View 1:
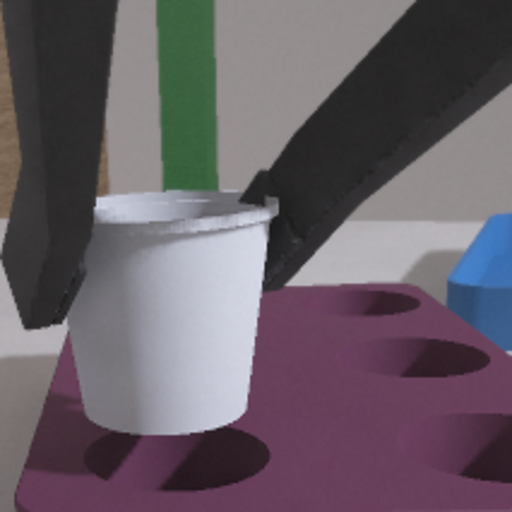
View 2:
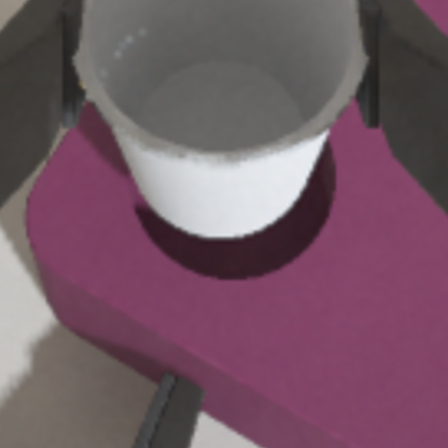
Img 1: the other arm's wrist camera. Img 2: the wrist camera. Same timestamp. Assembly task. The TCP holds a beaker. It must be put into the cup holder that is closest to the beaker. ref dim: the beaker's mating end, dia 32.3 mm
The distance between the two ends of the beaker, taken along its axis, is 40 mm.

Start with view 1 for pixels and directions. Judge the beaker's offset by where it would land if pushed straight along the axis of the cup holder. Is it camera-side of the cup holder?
Yes.

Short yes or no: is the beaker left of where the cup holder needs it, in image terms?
Yes

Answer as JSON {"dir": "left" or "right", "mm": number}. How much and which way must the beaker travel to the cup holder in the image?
{"dir": "right", "mm": 1.9}
